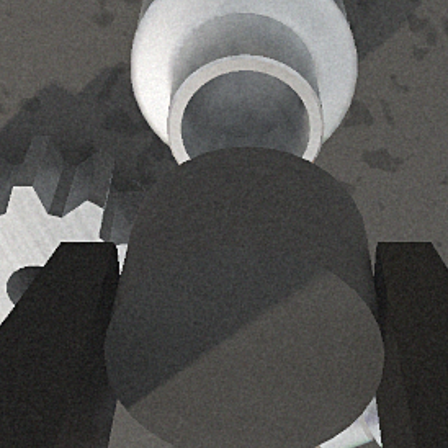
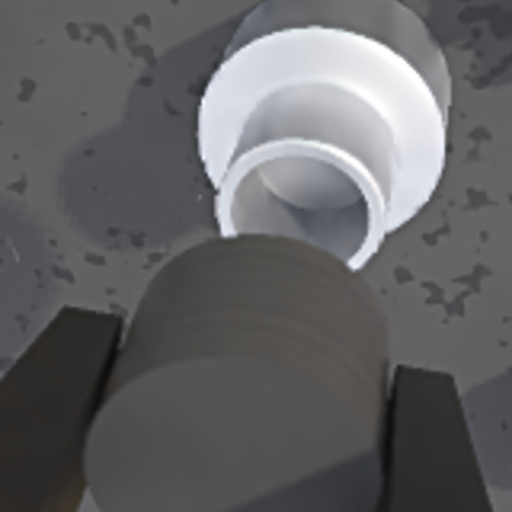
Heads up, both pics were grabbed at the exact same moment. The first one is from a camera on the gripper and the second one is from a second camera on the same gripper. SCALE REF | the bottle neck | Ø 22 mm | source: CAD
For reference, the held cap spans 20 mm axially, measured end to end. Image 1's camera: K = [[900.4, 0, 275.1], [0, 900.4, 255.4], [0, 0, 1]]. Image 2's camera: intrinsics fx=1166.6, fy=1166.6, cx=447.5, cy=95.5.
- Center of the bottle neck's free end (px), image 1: (245, 131)
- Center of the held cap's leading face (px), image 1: (249, 250)
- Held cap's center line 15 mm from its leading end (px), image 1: (245, 333)
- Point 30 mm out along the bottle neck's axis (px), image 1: (248, 252)
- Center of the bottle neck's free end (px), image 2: (300, 216)
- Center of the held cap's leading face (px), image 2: (263, 339)
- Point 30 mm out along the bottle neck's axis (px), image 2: (257, 368)
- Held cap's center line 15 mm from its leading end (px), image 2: (241, 438)
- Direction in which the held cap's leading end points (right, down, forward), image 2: [0.00, -0.45, 0.89]
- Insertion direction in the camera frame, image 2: [0.04, -0.44, 0.90]
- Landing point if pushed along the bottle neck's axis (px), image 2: (301, 205)
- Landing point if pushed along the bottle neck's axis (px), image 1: (246, 142)
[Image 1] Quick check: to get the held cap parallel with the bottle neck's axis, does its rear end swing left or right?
Right
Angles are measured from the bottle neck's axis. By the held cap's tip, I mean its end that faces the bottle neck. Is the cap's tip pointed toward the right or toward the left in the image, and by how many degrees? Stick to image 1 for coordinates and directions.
Toward the right, 2°
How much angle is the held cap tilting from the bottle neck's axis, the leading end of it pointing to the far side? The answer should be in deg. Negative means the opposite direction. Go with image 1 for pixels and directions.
0
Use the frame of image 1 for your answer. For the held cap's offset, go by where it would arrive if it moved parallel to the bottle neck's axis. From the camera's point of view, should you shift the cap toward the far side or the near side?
The near side
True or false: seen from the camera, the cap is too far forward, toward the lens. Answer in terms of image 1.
False
